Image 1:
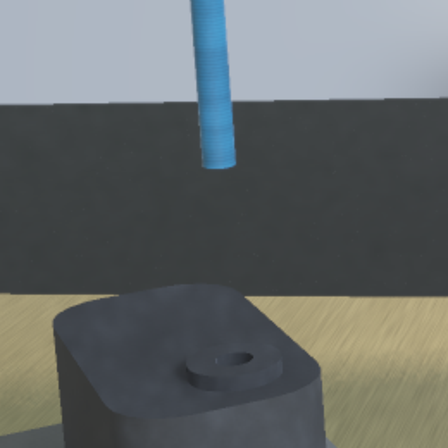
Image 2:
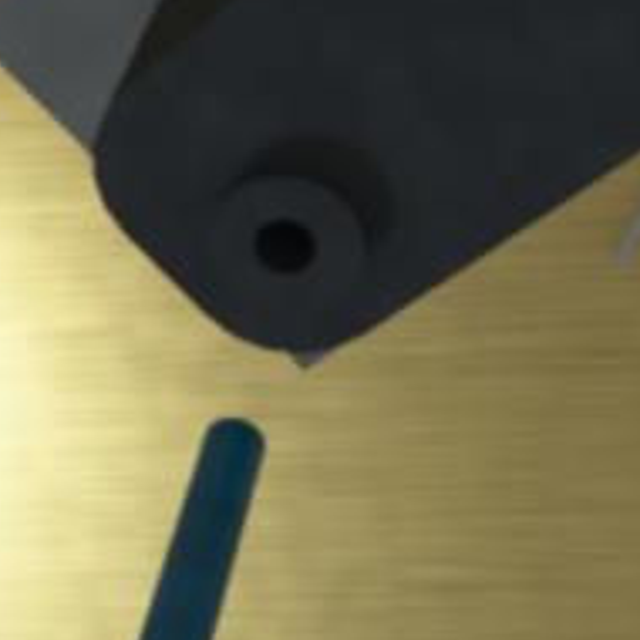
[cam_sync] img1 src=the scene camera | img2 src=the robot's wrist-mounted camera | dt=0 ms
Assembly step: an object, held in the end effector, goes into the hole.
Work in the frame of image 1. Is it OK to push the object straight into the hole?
Yes. It's lined up and straight, so slide it straight in.
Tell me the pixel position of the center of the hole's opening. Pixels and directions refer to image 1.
[233, 358]
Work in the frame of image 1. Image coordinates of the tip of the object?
[219, 164]
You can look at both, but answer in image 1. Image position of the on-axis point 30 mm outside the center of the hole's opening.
[221, 195]
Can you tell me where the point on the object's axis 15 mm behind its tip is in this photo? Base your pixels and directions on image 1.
[212, 80]
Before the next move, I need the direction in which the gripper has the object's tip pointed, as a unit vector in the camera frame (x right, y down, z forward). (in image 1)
[0.04, 0.98, 0.20]
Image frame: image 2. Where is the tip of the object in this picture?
[234, 442]
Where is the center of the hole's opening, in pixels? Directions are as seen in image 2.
[285, 247]
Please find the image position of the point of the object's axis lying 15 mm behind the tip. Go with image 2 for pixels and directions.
[203, 548]
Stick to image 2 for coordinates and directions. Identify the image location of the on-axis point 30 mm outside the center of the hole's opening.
[242, 407]
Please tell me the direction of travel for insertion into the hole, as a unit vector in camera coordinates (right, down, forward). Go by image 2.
[0.22, -0.54, 0.81]
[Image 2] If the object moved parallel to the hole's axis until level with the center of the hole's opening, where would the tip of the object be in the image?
[286, 247]
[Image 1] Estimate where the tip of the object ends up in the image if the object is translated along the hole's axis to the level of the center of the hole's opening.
[234, 358]
